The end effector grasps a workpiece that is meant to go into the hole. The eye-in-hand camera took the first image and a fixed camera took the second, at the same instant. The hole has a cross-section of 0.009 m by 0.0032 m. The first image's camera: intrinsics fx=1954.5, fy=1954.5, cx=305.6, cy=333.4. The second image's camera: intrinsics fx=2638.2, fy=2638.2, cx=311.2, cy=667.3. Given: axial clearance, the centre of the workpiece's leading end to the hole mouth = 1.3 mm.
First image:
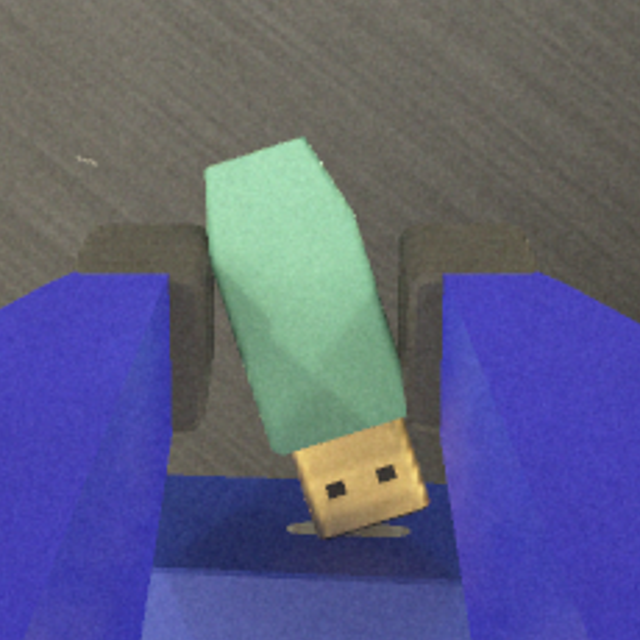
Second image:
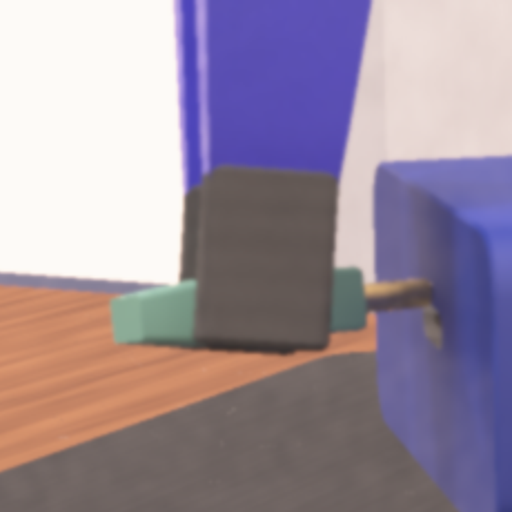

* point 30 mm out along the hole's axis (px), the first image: (343, 110)
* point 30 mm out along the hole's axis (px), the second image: (92, 344)
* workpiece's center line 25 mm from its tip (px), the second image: (150, 317)
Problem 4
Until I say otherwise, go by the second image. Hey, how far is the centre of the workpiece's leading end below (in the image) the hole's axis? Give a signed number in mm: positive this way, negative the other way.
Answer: -2.8
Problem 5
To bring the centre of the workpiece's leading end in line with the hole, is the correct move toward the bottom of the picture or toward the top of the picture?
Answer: down
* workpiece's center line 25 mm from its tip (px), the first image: (264, 183)
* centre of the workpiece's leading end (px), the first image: (375, 522)
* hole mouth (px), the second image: (432, 325)
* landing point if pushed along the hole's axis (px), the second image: (427, 293)
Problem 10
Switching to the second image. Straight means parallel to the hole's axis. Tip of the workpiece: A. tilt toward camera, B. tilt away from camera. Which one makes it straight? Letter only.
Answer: A
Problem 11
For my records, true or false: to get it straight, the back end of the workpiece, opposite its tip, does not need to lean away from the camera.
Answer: False
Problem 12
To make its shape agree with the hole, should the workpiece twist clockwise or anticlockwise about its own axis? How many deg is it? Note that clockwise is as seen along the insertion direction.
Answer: clockwise, 11.0°
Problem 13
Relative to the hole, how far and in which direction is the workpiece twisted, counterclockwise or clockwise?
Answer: It's twisted 11.0° counterclockwise.
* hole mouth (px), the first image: (348, 529)
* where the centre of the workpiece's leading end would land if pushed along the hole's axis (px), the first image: (375, 540)
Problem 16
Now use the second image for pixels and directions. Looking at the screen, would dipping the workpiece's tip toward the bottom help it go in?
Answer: Yes
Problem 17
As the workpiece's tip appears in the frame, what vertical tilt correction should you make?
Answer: Tip tilted down
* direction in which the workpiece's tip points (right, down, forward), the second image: [0.90, -0.14, 0.41]
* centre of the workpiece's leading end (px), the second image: (412, 294)
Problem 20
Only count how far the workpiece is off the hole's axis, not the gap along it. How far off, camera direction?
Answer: 1.9 mm too far from the camera.
